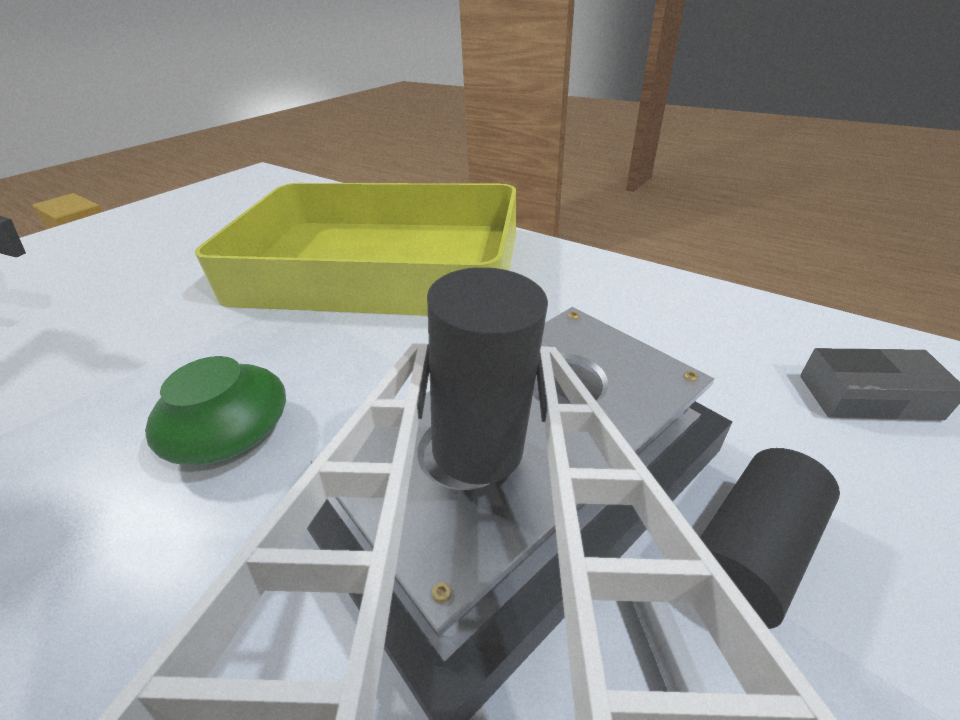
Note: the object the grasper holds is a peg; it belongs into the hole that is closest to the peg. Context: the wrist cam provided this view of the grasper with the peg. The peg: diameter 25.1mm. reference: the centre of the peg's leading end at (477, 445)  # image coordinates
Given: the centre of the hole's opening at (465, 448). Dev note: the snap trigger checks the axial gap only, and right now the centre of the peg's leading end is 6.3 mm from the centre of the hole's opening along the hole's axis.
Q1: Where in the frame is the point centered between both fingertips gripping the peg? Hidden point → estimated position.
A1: (483, 351)
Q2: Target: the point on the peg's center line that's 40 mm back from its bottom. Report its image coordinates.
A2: (485, 327)
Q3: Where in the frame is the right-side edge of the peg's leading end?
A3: (522, 444)
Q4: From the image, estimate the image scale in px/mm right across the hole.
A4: 3.5
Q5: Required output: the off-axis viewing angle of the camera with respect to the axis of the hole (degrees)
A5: 39.7 degrees
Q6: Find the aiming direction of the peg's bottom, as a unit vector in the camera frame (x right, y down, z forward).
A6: [-0.05, 0.76, 0.64]
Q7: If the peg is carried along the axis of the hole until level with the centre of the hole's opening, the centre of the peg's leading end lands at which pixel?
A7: (478, 460)
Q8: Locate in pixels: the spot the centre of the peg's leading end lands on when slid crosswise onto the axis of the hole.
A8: (464, 433)
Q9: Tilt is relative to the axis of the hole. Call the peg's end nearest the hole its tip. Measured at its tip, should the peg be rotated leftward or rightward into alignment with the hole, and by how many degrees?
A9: Rightward, 5.0°
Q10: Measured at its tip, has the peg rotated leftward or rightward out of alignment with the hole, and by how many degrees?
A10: Leftward, 5.0°
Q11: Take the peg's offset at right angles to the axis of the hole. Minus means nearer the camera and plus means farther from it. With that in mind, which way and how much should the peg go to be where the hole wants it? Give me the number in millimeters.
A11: +4.6 mm
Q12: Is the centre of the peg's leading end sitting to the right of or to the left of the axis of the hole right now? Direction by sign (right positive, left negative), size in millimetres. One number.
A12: 3.4
